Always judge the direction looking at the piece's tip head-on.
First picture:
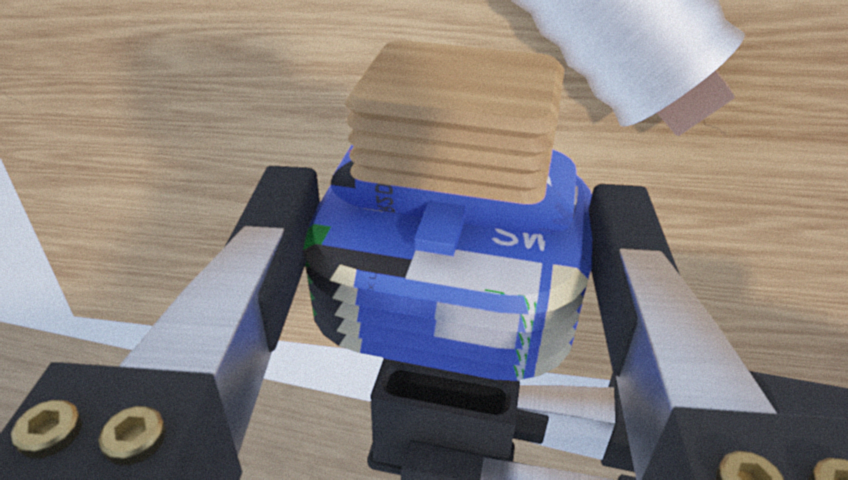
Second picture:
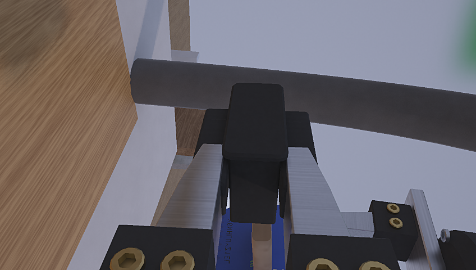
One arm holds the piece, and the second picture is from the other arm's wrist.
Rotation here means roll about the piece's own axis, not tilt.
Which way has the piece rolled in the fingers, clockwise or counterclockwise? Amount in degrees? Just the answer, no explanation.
counterclockwise, 9°
